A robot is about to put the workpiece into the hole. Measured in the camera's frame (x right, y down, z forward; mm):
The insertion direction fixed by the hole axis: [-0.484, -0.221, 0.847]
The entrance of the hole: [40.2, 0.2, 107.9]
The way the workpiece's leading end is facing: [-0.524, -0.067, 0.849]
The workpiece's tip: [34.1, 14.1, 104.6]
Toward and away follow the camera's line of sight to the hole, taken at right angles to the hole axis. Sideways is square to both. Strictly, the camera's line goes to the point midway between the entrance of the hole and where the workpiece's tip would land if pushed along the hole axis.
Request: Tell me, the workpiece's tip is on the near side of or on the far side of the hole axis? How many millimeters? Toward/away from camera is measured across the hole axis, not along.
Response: Near side, 3.1 mm
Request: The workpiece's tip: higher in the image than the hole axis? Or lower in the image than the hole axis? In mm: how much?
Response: Lower, 14.9 mm
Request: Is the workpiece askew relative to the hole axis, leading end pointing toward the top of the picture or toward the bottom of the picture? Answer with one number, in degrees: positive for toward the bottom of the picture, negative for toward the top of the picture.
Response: 9
